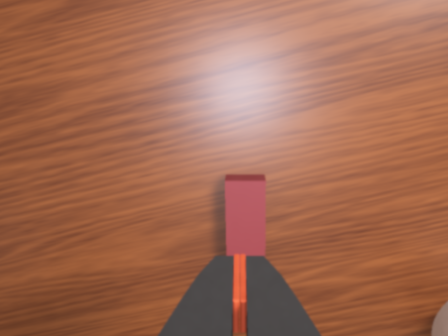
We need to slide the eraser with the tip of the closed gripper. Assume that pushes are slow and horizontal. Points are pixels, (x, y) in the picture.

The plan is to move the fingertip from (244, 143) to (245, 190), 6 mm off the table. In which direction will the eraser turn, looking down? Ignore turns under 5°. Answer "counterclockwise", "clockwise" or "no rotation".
no rotation
